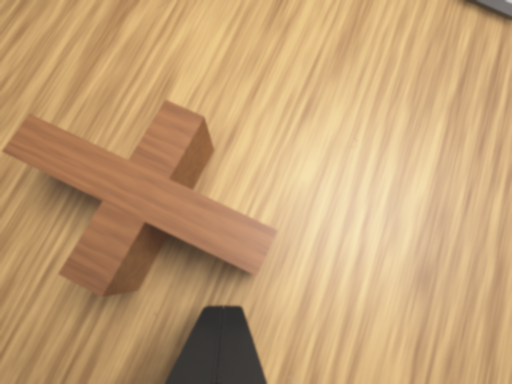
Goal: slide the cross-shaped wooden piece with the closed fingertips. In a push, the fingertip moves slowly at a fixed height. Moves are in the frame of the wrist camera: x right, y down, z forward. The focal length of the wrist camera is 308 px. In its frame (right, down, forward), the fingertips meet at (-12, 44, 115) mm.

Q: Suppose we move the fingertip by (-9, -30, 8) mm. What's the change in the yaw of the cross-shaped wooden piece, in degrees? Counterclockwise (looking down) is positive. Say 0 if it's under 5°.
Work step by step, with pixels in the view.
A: The push goes from (223, 309) to (204, 226).
In the view, it goes mostly up.
The center of mass is at (150, 200).
The push's line passes right of the center of mass.
Pushing up, right of the center of mass, turns it counterclockwise.
Answer: 13

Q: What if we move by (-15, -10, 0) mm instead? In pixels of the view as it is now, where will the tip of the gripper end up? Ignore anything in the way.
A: (182, 283)

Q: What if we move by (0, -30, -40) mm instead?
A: (206, 248)

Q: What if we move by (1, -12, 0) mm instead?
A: (227, 276)

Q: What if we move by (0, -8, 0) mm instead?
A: (223, 288)

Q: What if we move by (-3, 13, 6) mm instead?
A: (218, 336)
